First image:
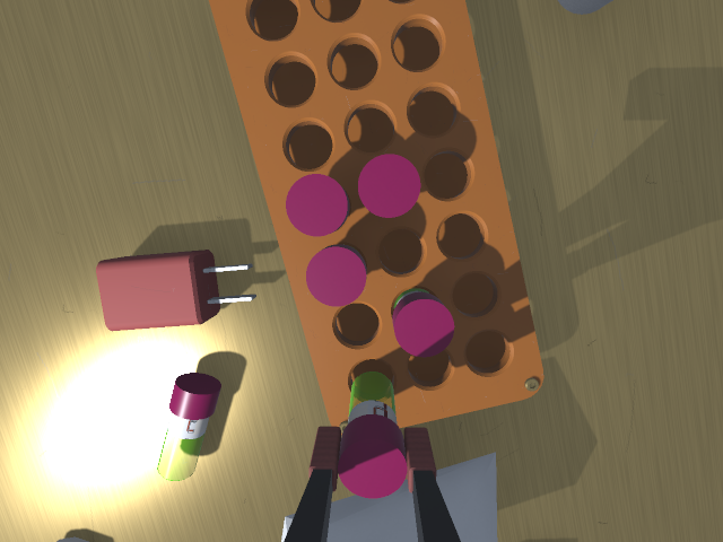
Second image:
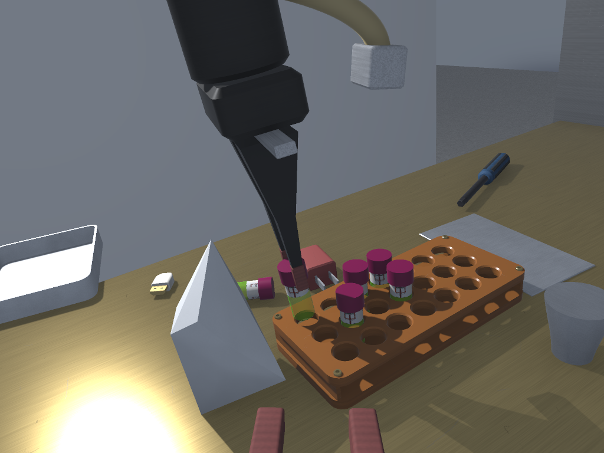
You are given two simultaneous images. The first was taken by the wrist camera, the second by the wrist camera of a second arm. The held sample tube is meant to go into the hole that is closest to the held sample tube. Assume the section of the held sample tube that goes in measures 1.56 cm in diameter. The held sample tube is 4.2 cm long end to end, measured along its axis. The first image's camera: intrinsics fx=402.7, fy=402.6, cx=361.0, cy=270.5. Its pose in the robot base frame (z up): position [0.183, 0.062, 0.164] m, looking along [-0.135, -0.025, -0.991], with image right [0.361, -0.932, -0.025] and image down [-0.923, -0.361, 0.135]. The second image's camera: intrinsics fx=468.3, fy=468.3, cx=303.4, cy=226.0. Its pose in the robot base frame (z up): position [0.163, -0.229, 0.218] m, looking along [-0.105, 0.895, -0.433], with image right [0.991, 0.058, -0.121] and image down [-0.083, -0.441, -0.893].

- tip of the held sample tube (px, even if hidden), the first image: (372, 389)
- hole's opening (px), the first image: (372, 381)
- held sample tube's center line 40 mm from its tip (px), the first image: (372, 463)
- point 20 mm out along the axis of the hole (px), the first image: (372, 405)
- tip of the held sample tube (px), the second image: (304, 314)
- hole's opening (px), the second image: (307, 317)
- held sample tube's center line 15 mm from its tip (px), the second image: (299, 297)
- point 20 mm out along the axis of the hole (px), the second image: (303, 294)
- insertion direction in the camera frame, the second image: [0.12, 0.89, 0.43]
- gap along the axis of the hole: 3.6 mm
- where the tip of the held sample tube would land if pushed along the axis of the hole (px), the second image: (304, 318)
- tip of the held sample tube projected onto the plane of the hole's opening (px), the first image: (372, 385)
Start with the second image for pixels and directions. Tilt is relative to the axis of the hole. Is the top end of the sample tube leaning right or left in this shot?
Left.
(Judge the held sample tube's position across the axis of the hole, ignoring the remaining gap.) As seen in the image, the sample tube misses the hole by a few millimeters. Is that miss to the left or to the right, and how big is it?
To the left, 1.7 mm
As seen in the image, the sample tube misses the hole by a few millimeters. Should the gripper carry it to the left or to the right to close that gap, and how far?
To the right, 1.7 mm
